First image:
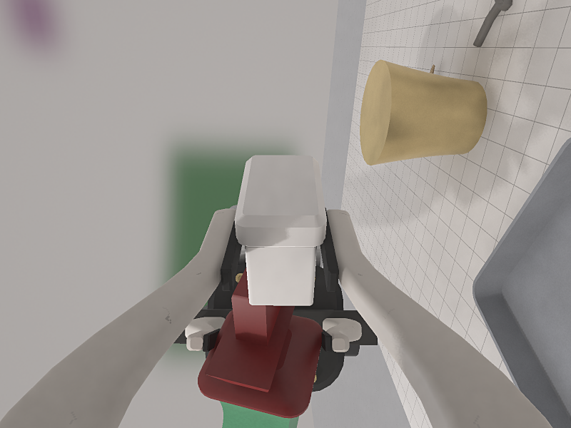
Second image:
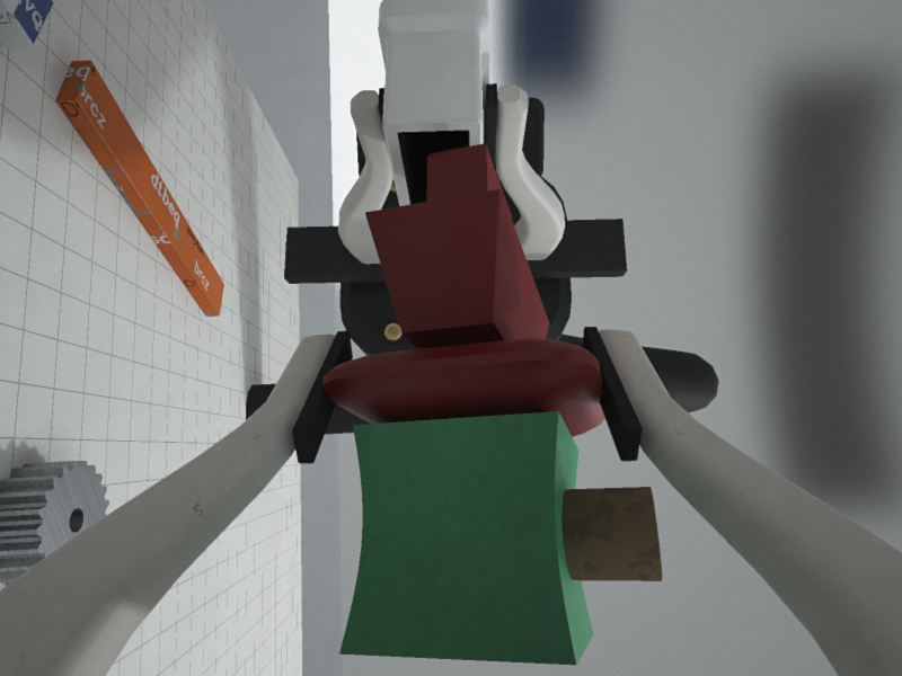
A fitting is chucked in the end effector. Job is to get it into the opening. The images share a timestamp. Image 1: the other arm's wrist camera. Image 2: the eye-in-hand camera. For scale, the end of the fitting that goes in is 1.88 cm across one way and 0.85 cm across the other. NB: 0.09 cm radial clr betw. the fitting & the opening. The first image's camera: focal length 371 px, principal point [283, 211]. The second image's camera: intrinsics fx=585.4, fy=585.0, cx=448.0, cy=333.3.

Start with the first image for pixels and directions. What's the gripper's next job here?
Roll the fitting 14° clockwise, as seen from its rear end. Shift the fitting 5.5 mm to the right and 1.6 mm nearer to the camera. Then guide it straight in.

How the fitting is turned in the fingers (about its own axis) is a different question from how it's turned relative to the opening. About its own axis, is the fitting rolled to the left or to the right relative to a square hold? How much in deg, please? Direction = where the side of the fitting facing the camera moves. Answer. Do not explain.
Left, 14°
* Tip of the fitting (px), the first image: [260, 272]
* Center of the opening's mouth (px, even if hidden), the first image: [281, 267]
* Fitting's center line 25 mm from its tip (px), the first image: [263, 335]
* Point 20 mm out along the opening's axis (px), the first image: [282, 320]
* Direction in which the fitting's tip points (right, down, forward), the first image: [0.00, -0.83, -0.56]
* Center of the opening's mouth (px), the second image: [437, 176]
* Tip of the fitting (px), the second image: [473, 184]
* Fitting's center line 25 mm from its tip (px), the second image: [475, 335]
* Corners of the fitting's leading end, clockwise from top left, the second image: [430, 153], [485, 143], [509, 211], [462, 218]
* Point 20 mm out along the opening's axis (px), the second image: [436, 288]
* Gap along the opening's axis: 2.8 mm
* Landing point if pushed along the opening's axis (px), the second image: [472, 170]
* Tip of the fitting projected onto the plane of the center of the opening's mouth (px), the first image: [259, 264]

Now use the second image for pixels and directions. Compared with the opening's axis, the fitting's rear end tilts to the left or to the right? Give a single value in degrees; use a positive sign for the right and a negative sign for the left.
0
